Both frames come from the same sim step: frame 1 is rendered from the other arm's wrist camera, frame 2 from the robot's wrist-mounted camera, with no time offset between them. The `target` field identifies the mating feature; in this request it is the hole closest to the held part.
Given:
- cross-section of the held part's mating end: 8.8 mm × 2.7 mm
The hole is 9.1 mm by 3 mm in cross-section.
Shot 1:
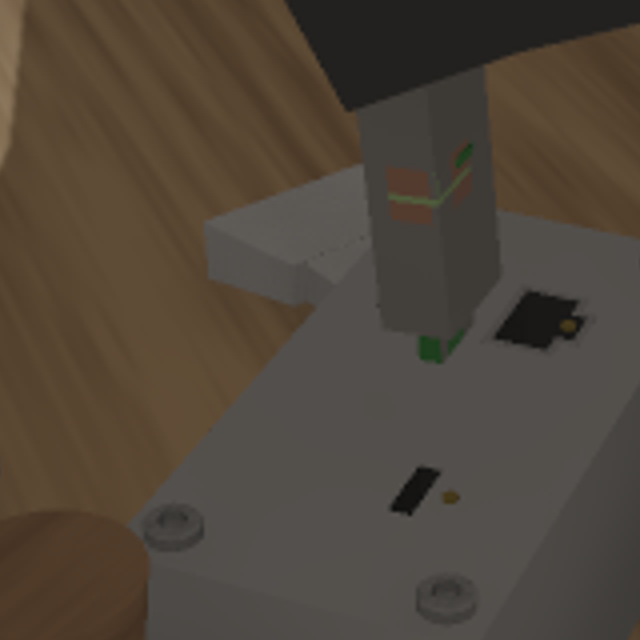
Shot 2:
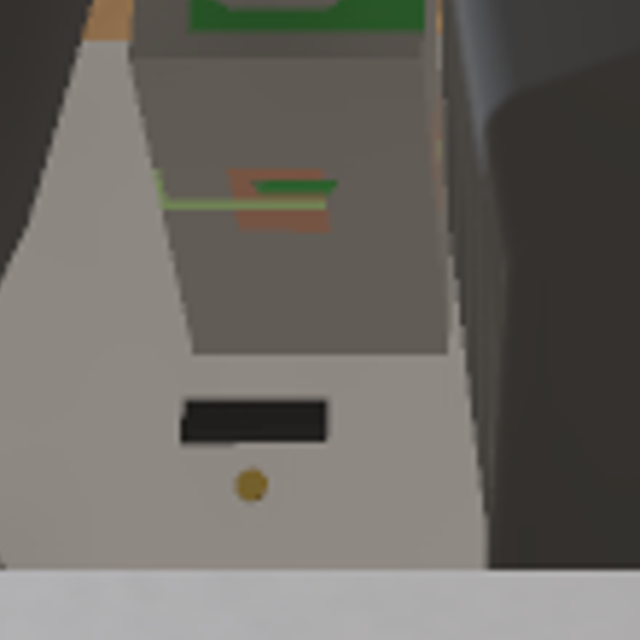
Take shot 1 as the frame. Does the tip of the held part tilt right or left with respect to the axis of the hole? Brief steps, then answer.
Tip at (447, 343)
20 mm back along its center line: (431, 181)
If it were straight, that would be at (445, 184)
The difference has a component of 14.8 px left
At about 9.47 px/mm, that's 14.8 / 9.47 = 1.6 mm
Its rear end leans asin(1.6 / 20) = 5° that way, so its tip points right
=> Right
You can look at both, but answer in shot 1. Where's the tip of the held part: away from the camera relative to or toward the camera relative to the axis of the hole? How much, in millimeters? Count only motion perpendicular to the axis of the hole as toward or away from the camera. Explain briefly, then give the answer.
Shot 1: tip at (447, 343), hole at (415, 490)
Shot 2: tip at (331, 334), hole at (254, 420)
Let g be the gap along the axis, d the offset away from shot 1's camera, and s the offset to the right in shot 1
s ≈ 3.8 mm
In shot 1 it looks 16.2 mm out along the axis: 0.8 g + 0.6 d - 0.01 s = 16.2
In shot 2 it looks 5.5 mm across the axis (right is positive): 0.99 d + 0.13 s = 5.5
Solving: g = 16.5 mm, d = 5.1 mm
=> 5.1 mm away
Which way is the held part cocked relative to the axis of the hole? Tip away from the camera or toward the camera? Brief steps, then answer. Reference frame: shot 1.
If it were straight, the held part would be seen about 57° from end-on
It's seen about 59° from end-on
Its rear end leans 59 - 57 = 2° away from the camera, so its tip points toward the camera
=> Toward
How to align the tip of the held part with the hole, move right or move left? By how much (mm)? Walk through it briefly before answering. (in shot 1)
Tip at (447, 343), hole at (415, 490)
Gap along the axis ≈ 16.6 mm
Pushed straight in, it lands at (448, 463)
Its miss has a component of 33.2 px right
Scale that way ≈ 8.75 px/mm
Offset = 33.2 / 8.75 = 3.8 mm
=> 3.8 mm left
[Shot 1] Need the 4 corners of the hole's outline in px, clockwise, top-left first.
(419, 465), (443, 471), (411, 515), (387, 509)
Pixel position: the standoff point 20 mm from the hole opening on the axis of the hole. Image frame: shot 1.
(412, 342)
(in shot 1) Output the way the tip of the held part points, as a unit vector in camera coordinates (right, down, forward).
[0.06, 0.82, 0.57]
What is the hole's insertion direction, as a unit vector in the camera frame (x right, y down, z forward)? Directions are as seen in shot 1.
[-0.02, 0.80, 0.60]
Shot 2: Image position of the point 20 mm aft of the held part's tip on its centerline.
(304, 152)
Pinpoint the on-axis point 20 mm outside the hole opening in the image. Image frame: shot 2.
(219, 288)
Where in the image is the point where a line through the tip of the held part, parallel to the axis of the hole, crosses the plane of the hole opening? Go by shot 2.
(353, 441)
